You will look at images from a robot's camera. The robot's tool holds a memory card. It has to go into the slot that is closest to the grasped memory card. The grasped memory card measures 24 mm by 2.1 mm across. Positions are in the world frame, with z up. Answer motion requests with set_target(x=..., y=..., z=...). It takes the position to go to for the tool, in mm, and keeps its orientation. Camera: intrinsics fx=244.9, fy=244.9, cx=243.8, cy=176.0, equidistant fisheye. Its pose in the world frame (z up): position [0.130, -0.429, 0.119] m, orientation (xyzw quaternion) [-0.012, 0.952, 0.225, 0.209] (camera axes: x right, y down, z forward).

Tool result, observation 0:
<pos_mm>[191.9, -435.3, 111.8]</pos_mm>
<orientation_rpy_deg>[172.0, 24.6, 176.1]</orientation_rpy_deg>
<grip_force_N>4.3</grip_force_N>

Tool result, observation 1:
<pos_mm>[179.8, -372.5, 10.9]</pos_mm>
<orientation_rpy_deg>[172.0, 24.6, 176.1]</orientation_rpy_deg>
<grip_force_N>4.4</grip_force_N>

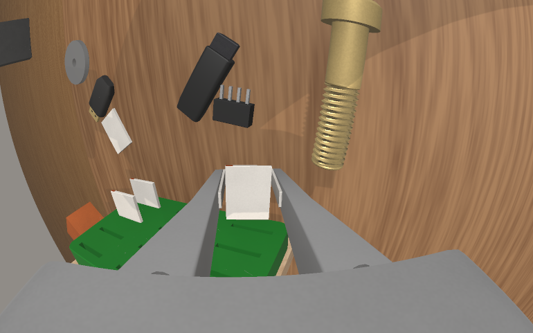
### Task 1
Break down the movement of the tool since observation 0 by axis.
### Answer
[-12.1, 62.8, -100.9]
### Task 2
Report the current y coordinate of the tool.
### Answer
-372.5 mm
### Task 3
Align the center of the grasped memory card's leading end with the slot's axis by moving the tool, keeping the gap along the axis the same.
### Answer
set_target(x=176.3, y=-372.5, z=13.7)
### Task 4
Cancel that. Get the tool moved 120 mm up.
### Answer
set_target(x=179.8, y=-372.5, z=130.9)
